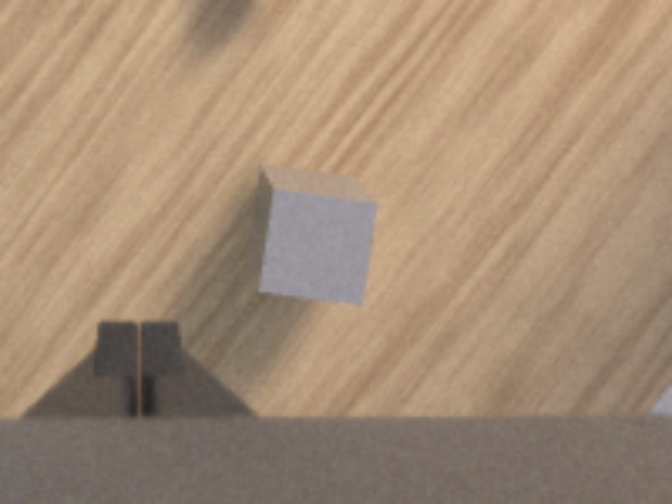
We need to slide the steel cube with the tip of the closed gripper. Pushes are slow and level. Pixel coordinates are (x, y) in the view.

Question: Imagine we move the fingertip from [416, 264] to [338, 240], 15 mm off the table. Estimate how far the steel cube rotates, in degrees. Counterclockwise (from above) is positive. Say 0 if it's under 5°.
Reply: 0
